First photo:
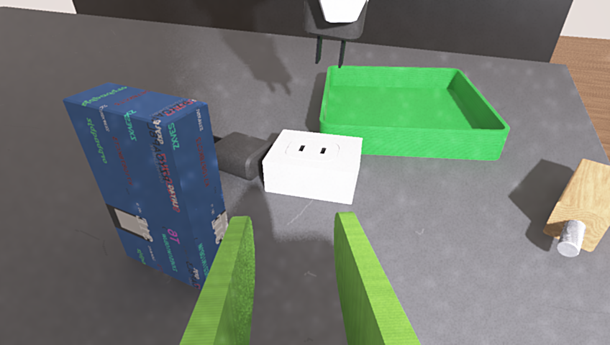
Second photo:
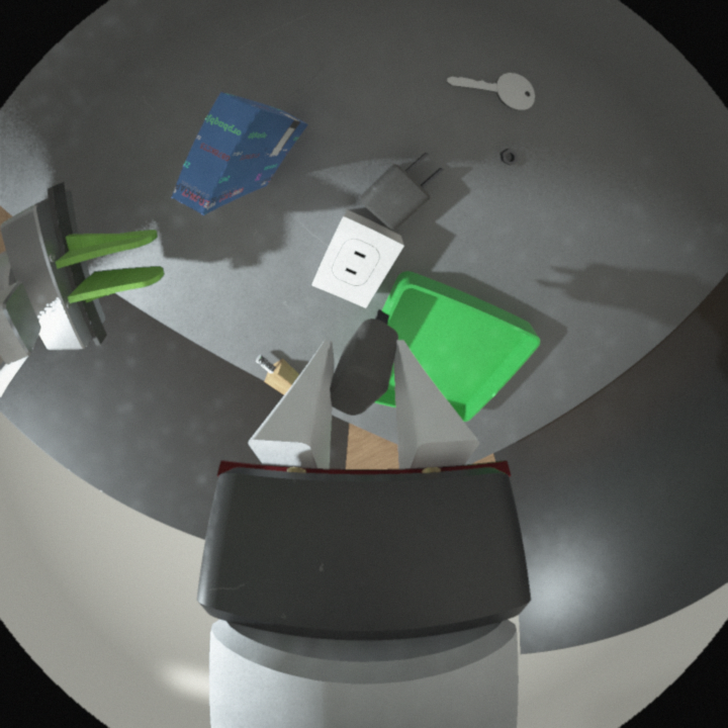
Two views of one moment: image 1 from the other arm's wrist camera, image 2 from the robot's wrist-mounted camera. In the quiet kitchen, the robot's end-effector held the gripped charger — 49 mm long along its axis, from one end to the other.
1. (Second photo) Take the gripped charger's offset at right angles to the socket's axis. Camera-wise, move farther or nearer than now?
Nearer

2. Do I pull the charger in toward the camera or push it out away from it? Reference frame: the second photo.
Pull it in toward the camera, 11.4 mm.

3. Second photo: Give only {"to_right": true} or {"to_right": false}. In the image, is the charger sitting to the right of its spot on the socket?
{"to_right": true}

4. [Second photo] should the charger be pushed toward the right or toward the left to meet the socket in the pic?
toward the left

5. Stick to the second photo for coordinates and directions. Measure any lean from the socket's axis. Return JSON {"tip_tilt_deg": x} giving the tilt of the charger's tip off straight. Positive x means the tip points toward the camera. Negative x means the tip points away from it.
{"tip_tilt_deg": 1.8}

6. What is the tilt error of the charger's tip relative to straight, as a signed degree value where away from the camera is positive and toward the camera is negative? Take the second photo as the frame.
-1.8°

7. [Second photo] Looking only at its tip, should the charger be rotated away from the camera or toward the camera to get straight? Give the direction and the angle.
Away from the camera, 1.8°

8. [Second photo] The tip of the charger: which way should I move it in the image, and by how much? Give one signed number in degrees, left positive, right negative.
10.5°

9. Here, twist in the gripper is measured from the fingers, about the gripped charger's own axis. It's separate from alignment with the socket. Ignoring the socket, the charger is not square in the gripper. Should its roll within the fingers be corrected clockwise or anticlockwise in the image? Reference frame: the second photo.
Anticlockwise

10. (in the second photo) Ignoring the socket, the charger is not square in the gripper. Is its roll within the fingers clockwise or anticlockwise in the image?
Clockwise
